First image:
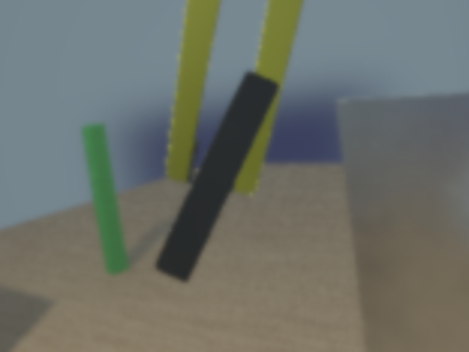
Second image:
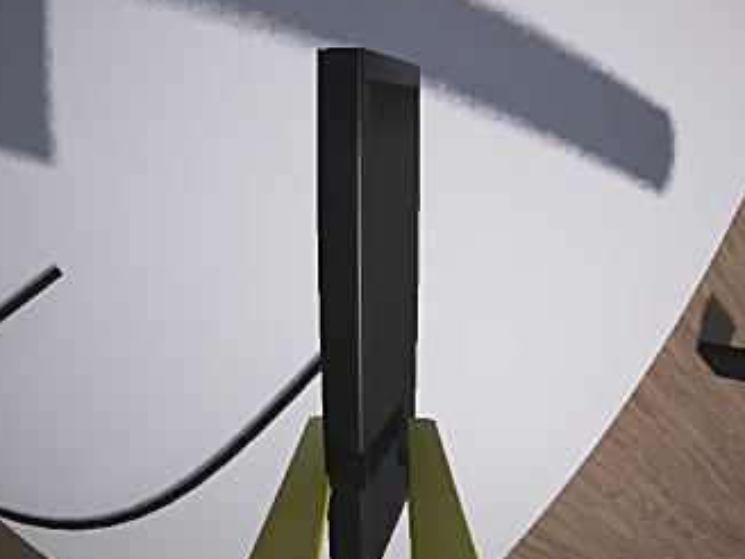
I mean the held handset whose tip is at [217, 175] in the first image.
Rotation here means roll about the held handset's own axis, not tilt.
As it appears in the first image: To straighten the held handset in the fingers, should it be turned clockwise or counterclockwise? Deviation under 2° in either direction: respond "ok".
Counterclockwise
